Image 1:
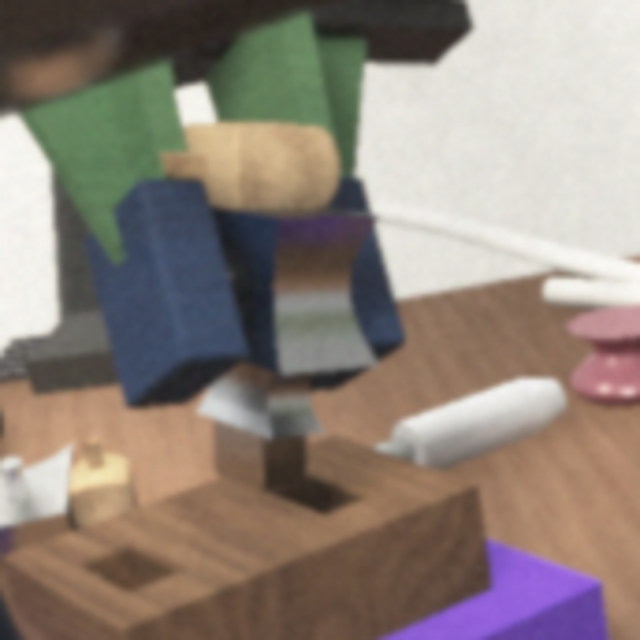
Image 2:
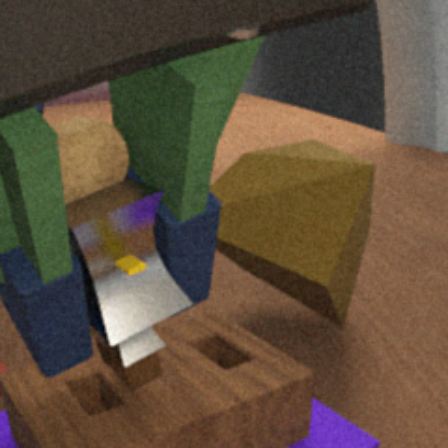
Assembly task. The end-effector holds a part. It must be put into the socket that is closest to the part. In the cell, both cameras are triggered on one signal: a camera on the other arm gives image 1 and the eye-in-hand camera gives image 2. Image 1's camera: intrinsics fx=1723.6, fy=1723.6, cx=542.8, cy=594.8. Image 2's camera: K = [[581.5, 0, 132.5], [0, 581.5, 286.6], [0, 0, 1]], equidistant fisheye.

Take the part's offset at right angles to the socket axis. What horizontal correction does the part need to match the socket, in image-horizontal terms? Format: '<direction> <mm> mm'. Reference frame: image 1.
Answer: right 7.9 mm
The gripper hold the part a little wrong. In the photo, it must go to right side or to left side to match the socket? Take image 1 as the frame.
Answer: Right side
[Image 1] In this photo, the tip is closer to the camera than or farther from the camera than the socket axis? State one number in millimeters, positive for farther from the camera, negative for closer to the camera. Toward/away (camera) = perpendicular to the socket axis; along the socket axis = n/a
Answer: -1.4
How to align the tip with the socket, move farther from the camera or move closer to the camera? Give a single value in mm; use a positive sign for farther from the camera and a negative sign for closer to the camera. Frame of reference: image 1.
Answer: +1.4
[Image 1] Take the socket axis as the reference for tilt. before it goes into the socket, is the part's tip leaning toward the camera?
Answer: yes
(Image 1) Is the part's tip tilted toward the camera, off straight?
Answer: Yes.
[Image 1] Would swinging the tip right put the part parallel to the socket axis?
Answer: Yes
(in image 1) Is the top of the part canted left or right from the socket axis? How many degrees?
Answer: 10° right
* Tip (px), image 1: (260, 481)
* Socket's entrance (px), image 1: (319, 493)
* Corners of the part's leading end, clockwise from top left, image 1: (216, 474), (257, 469), (305, 487), (263, 493)
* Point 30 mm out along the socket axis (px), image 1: (280, 290)
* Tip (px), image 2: (132, 368)
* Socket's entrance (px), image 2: (94, 391)
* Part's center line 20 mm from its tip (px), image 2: (103, 281)
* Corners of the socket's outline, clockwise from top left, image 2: (64, 380), (97, 370), (127, 402), (91, 414)
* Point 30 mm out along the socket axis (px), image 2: (76, 248)
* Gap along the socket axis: 4.0 mm
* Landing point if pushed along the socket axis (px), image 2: (133, 385)
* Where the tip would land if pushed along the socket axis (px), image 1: (265, 507)
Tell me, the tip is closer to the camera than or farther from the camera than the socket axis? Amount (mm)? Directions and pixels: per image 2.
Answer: 0.5 mm farther
